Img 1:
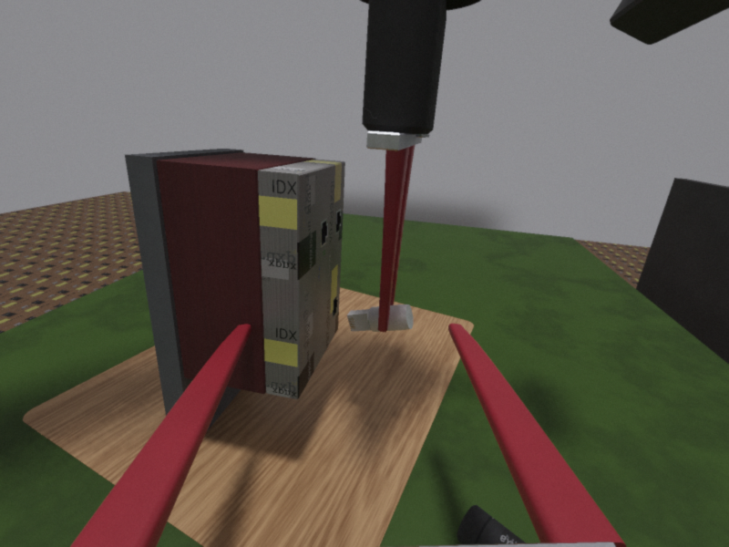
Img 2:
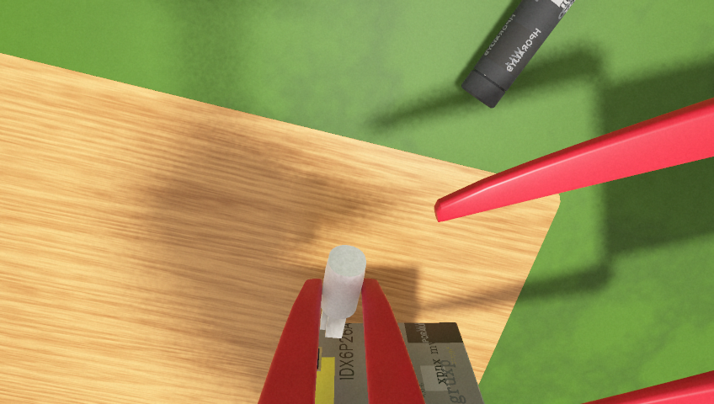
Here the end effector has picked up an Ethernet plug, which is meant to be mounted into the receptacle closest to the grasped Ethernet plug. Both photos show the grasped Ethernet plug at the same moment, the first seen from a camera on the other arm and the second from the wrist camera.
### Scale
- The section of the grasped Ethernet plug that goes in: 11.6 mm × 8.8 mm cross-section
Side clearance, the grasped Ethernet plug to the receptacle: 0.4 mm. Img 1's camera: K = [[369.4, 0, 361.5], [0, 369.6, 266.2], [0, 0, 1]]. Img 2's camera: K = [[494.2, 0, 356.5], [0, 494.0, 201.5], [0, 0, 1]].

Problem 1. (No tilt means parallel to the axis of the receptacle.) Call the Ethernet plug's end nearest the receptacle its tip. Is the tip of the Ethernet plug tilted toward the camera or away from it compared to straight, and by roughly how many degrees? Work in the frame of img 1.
Away from the camera, 15.7°

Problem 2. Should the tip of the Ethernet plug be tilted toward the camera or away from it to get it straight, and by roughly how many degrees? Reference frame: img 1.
Toward the camera, 15.7°

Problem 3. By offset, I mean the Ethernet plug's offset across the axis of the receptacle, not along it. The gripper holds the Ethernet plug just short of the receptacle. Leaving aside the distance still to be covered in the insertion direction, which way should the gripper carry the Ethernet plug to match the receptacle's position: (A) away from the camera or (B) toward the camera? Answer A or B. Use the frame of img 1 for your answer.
A

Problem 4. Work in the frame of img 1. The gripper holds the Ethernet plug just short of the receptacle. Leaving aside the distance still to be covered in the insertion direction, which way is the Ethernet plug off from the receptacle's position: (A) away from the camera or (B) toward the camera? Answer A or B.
B

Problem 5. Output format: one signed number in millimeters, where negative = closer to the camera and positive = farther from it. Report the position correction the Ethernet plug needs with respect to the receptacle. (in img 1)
6.9

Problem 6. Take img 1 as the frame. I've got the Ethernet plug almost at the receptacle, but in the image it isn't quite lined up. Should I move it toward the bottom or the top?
top

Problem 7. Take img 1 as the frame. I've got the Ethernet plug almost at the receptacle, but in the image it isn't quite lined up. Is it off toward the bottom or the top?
bottom

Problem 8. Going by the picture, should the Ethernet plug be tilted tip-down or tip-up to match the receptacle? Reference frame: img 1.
tip-up

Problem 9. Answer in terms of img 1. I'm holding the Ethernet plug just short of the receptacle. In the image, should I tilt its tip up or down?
Up
